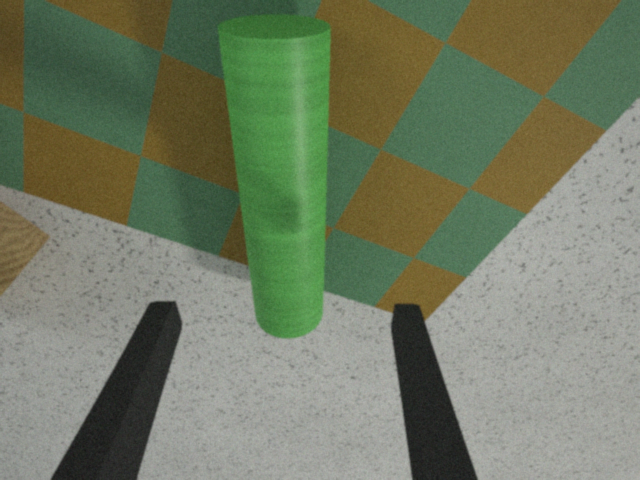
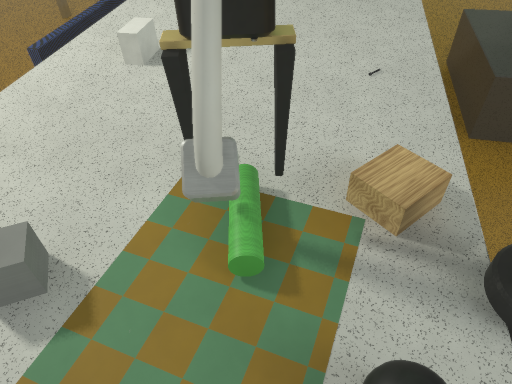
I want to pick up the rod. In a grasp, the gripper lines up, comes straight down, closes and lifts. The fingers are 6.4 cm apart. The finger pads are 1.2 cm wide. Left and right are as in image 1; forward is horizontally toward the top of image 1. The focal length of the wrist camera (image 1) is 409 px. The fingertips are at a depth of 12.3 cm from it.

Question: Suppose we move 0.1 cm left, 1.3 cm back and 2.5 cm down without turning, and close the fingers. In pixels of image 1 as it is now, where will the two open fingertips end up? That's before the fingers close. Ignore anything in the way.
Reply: [203, 283] and [376, 284]

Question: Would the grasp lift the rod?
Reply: No
